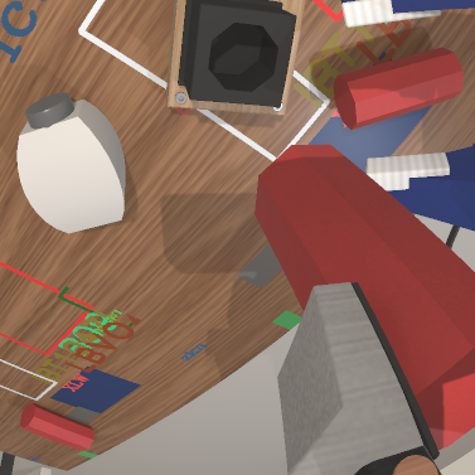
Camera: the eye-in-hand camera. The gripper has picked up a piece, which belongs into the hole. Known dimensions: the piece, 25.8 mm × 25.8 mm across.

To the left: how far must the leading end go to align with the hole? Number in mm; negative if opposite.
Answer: 3

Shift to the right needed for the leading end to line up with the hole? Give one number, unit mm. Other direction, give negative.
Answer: -3

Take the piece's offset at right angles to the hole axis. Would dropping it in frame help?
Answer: No

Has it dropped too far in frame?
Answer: Yes

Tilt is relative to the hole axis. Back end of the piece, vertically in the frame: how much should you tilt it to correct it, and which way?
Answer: 7°, down

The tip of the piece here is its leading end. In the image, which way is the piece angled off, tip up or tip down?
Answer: Tip down

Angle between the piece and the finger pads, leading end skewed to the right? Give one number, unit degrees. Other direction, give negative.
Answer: 0
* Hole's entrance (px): (243, 58)
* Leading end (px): (304, 193)
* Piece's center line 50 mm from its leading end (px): (405, 326)
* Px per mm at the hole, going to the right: 2.6
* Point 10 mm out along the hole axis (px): (250, 65)
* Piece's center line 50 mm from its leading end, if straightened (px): (391, 352)
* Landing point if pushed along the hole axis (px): (246, 100)
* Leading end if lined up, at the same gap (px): (307, 131)
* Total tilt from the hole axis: 7°
